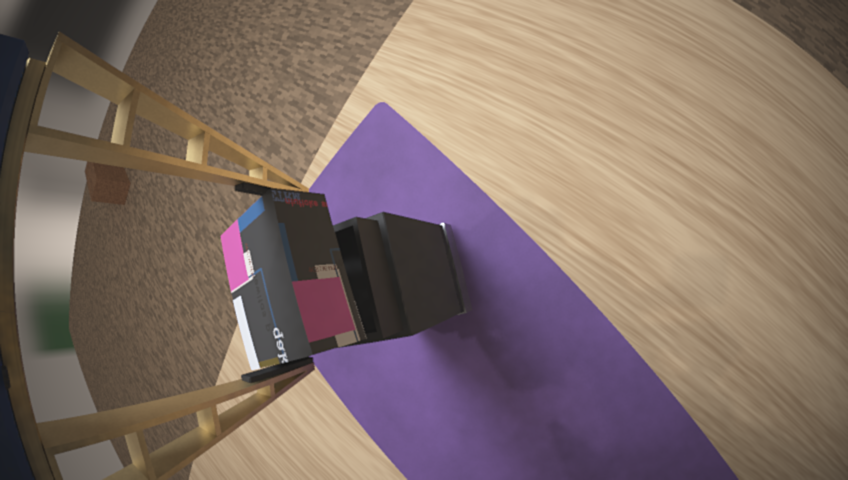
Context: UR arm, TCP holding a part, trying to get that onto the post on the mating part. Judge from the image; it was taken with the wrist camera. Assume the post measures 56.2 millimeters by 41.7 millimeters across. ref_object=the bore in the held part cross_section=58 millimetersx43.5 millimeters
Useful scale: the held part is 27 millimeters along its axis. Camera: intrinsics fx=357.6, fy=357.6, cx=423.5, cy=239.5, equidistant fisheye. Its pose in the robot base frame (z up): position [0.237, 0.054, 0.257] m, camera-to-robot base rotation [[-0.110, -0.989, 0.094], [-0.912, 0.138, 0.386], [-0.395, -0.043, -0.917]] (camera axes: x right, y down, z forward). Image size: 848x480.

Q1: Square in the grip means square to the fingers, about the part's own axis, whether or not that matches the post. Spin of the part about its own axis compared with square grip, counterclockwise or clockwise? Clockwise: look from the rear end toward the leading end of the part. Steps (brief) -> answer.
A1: Across its leading end, its midline runs from (293, 217) to (329, 348)
Square in the fingers, that would run from (306, 211) to (315, 349)
So it's rolled about 19° counterclockwise
=> Counterclockwise

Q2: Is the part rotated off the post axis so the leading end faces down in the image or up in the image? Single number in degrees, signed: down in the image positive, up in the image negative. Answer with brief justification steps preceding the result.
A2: Leading end at (309, 281)
20 mm back along its center line: (272, 285)
If it were straight, that would be at (277, 283)
The difference has a component of 1.2 px down in the image
At about 2.52 px/mm, that's 1.2 / 2.52 = 0.5 mm
Its rear end leans asin(0.5 / 20) = 1° that way, so its leading end points up in the image
=> -1

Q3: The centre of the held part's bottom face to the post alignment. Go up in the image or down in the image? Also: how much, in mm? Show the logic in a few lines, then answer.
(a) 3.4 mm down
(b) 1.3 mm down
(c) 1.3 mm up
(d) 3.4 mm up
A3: Leading end at (309, 281), post at (333, 286)
Gap along the axis ≈ 15.9 mm
Pushed straight on, it lands at (331, 279)
Its miss has a component of 7.1 px up in the image
Scale that way ≈ 2.11 px/mm
Offset = 7.1 / 2.11 = 3.4 mm
=> a

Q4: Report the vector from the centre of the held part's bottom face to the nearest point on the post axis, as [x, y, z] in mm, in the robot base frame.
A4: [-3.4, -0.3, 0.0]

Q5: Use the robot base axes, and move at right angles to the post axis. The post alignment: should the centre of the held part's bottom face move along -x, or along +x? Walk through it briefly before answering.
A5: Move down in the image ≈ 3.4 mm, along [-1.00, 0.00, 0.00]
Move farther from the camera ≈ -0.3 mm, along [0.00, 1.00, 0.00]
x: 3.4 × -1.0 + -0.3 × 0.0 = -3.4 mm
=> -x

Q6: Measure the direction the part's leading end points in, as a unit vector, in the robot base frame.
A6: [0.02, -0.16, -0.99]

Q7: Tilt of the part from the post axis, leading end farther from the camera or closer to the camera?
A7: Closer

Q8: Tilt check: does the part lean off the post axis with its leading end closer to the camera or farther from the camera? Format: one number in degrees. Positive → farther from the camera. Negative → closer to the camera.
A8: -9

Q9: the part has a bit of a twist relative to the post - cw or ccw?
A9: ccw

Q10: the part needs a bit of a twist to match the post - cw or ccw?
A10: cw

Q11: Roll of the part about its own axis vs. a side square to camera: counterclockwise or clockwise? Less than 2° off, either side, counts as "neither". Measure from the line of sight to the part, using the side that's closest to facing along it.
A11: Counterclockwise
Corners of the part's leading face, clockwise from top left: (268, 236), (325, 193), (367, 338), (299, 356)
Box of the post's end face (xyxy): [292, 216, 383, 348]
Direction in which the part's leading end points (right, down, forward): [0.54, 0.00, 0.84]
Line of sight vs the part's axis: 51°
